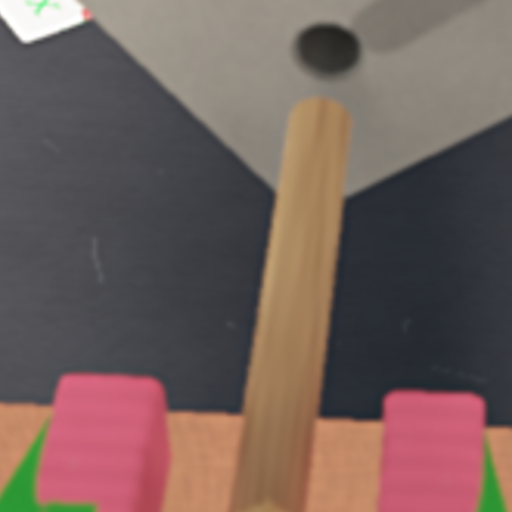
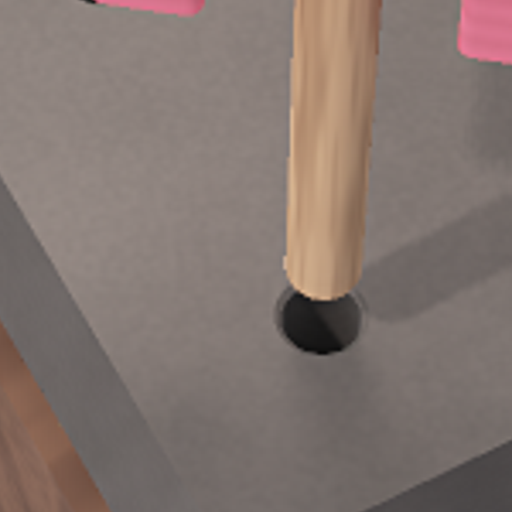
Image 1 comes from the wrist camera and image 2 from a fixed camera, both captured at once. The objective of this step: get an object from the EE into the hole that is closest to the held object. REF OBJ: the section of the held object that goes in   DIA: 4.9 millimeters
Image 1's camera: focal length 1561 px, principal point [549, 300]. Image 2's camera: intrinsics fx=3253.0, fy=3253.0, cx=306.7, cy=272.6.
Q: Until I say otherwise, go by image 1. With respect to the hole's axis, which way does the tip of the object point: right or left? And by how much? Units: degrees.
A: 0°
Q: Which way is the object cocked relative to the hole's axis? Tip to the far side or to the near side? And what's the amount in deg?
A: near side, 1°
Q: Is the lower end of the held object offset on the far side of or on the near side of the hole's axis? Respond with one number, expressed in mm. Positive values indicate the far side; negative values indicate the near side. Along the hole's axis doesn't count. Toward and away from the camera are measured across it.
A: 1
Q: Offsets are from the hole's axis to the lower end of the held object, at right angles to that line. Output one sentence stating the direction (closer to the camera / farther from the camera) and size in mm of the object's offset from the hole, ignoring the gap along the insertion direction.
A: The object is 1 mm farther from the camera.
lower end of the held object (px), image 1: [320, 121]
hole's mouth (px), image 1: [328, 52]
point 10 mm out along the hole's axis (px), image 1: [318, 132]
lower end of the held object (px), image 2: [323, 266]
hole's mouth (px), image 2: [321, 315]
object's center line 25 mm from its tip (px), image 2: [335, 46]
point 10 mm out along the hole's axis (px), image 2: [326, 236]
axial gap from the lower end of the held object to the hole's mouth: 8 mm
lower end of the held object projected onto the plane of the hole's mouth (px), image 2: [320, 326]
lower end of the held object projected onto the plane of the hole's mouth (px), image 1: [329, 60]
